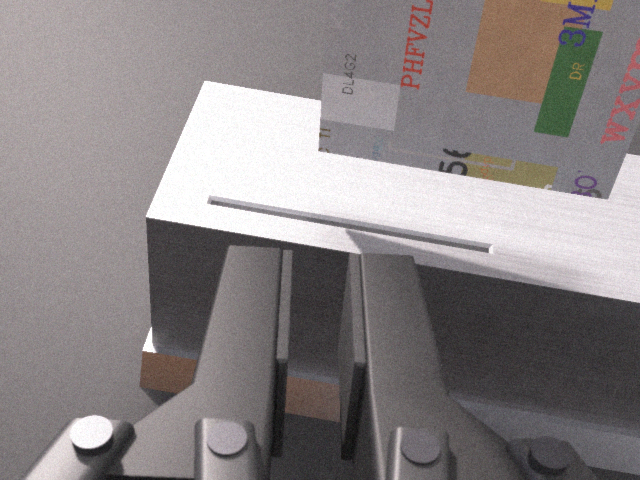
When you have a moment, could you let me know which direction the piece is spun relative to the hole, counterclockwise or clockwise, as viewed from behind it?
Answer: Clockwise

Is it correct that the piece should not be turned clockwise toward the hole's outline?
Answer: Yes

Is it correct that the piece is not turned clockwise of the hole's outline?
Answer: No

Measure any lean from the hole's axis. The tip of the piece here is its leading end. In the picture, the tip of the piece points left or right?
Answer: right

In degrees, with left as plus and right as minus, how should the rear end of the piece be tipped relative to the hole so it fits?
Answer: -3.8°

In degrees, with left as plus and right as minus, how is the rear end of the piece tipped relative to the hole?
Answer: +3.8°

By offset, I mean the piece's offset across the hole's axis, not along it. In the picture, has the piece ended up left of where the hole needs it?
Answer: No

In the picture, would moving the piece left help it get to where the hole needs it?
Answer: Yes

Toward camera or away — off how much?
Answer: 7.4 mm away from the camera.

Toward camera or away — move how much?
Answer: 7.4 mm toward the camera.
